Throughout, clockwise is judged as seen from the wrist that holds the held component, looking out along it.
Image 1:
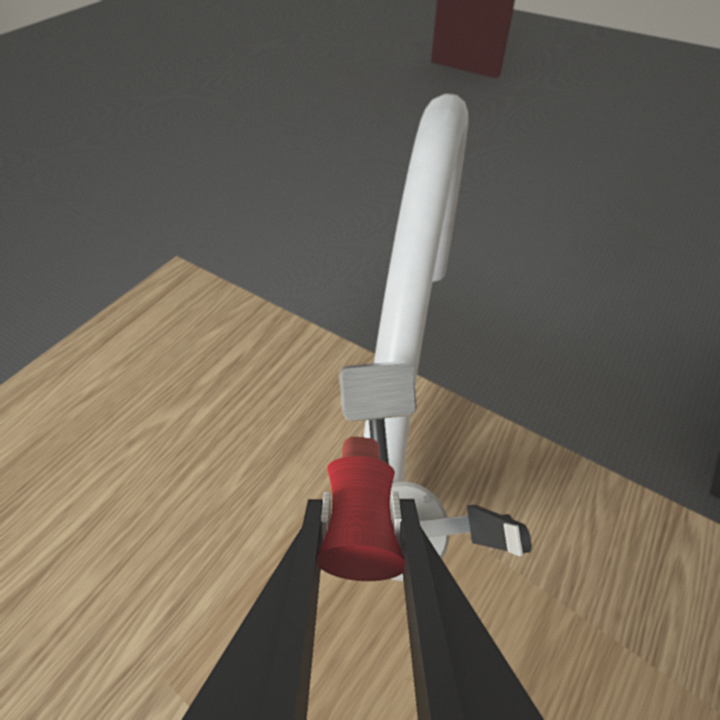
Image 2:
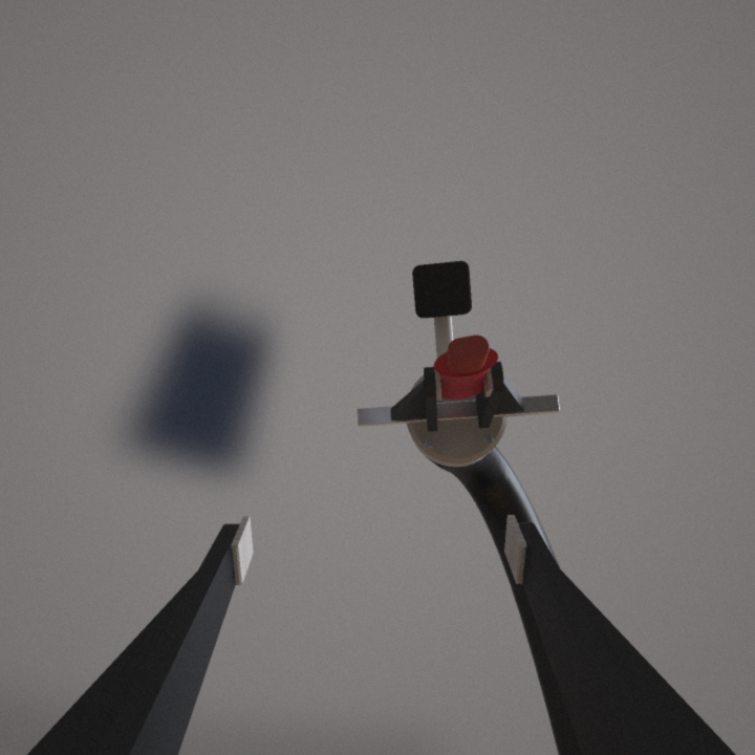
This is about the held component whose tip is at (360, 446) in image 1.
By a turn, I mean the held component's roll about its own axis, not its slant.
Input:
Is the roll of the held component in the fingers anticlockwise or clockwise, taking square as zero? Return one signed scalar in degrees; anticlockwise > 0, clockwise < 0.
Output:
-6
